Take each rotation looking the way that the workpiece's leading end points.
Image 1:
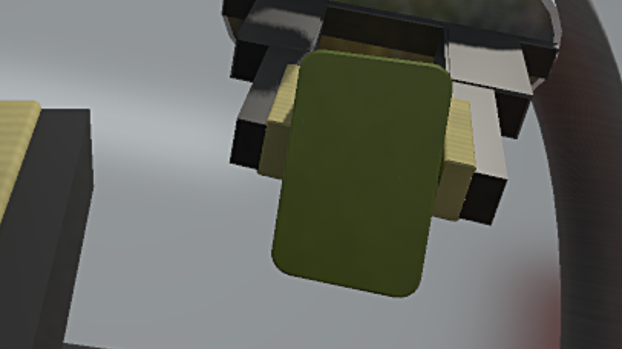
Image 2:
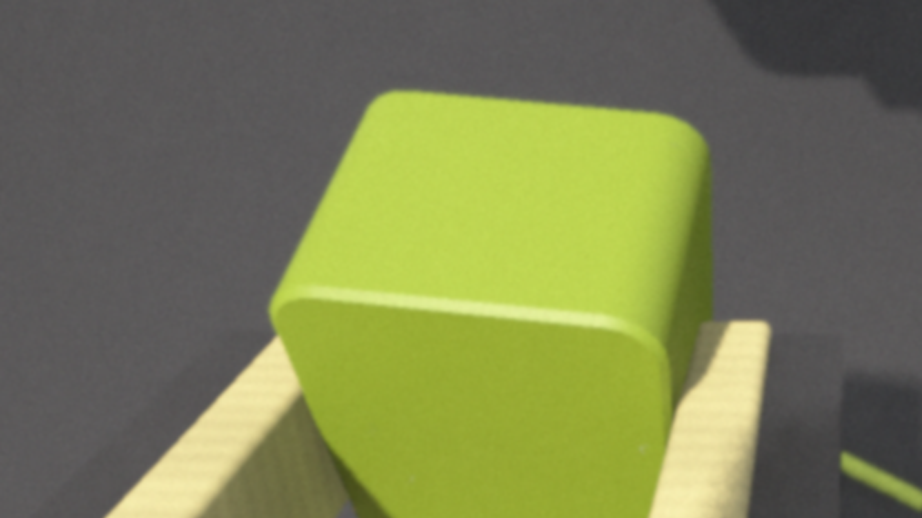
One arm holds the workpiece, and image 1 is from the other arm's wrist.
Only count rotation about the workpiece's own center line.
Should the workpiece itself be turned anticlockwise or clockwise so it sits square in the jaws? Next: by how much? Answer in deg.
4° anticlockwise
